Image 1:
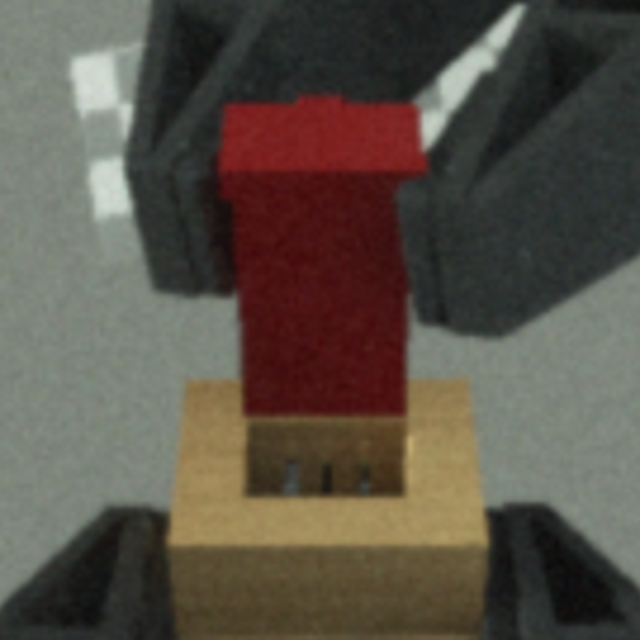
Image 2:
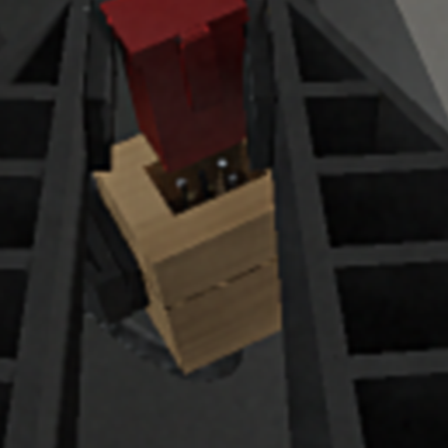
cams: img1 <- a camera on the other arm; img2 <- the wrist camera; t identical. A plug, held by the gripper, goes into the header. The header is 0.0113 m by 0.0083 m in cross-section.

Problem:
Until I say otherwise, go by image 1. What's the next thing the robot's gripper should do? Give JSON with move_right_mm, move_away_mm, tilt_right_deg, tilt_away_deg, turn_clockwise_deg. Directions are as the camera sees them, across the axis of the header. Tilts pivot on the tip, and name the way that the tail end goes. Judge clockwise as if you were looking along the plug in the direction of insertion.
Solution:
{"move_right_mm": 0.2, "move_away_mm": 0.0, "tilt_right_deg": 0, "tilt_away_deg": 0, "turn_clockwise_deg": 0}
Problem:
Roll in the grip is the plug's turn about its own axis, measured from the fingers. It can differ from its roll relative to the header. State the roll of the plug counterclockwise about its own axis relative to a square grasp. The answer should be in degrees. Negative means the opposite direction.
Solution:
24
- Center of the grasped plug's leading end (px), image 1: (324, 384)
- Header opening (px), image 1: (327, 457)
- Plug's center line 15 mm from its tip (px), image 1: (323, 190)
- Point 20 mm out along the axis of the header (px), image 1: (326, 209)
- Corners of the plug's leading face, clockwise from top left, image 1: (246, 350), (401, 349), (406, 419), (242, 420)
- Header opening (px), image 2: (204, 171)
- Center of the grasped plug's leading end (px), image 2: (198, 133)
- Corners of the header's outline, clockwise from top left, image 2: (142, 167), (234, 127), (268, 174), (173, 217)
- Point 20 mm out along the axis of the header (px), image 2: (178, 43)
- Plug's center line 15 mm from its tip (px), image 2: (178, 33)
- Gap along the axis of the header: 6.3 mm
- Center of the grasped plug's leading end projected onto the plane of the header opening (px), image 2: (206, 170)
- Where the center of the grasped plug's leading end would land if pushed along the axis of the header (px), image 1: (324, 457)
